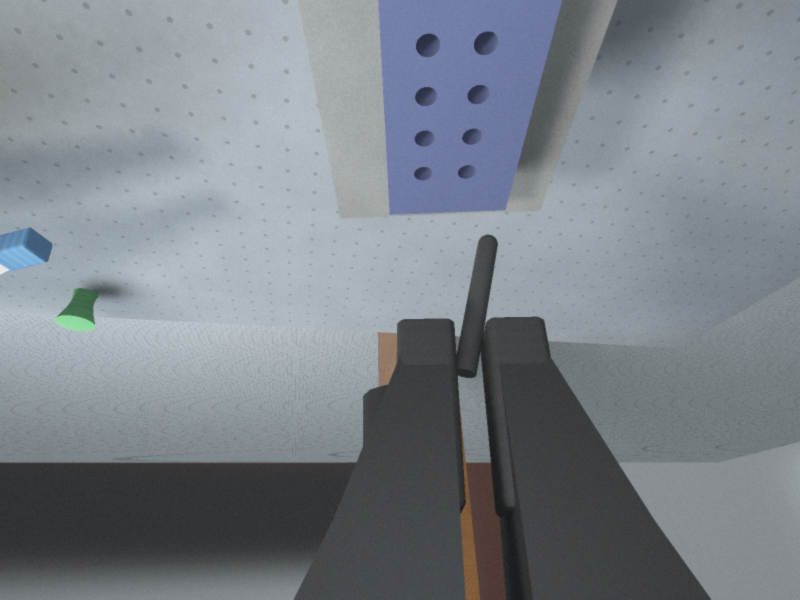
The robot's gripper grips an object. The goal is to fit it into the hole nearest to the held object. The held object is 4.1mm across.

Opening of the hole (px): (472, 136)
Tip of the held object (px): (489, 236)
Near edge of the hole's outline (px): (470, 128)
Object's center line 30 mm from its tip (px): (465, 371)
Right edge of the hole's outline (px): (482, 134)
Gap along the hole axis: 30 mm
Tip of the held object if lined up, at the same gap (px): (489, 237)
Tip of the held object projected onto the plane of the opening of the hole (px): (472, 135)

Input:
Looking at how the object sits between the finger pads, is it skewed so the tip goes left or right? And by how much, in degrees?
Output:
Right, 13.1°

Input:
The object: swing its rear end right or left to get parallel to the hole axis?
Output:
Right

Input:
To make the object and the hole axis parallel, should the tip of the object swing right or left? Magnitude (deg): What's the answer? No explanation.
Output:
Left, 15.2°
